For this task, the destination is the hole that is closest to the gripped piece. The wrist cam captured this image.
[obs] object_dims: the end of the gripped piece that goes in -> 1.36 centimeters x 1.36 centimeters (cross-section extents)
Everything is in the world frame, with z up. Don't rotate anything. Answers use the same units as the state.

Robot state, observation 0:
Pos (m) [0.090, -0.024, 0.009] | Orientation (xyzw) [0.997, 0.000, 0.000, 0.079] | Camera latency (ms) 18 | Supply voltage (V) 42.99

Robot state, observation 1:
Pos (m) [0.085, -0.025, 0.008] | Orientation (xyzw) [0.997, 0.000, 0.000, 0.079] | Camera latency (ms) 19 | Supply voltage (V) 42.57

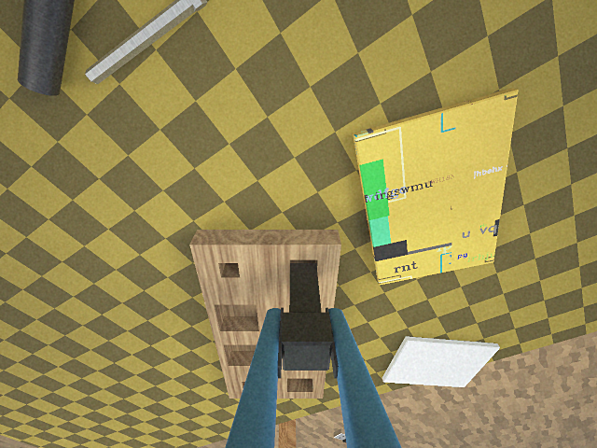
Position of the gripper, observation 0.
[0.090, -0.024, 0.009]

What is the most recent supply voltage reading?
42.57 V

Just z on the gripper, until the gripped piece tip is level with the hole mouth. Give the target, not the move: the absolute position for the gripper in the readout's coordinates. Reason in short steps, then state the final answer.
Now at [0.085, -0.025, 0.008]
Move by [0.000, 0.000, -0.001]
x: 0.085 + 0.000 = 0.085
y: -0.025 + 0.000 = -0.025
z: 0.008 - 0.001 = 0.007
Final answer: [0.085, -0.025, 0.007]

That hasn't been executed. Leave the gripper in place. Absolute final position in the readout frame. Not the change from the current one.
[0.085, -0.025, 0.008]
